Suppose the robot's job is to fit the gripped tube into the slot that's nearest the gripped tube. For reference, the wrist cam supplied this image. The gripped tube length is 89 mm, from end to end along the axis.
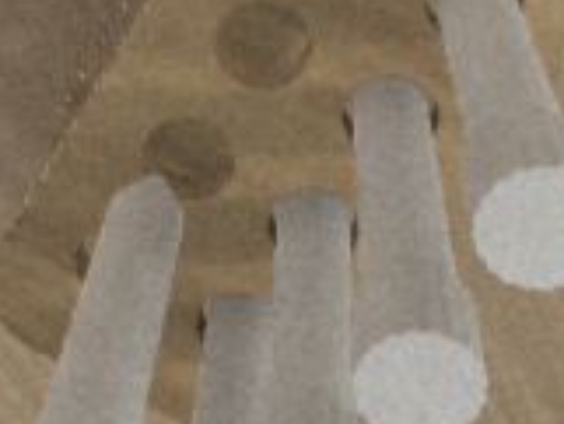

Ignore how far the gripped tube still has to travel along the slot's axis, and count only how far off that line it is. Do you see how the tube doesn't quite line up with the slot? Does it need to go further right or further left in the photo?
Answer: It needs to go further right.

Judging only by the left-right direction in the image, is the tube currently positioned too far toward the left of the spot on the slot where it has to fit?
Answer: Yes

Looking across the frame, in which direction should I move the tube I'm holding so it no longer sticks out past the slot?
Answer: To the right.

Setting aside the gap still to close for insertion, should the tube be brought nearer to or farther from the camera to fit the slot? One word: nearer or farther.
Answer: nearer

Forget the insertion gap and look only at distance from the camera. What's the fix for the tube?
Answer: Move it toward the camera.

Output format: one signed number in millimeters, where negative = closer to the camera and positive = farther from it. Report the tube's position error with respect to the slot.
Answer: 4
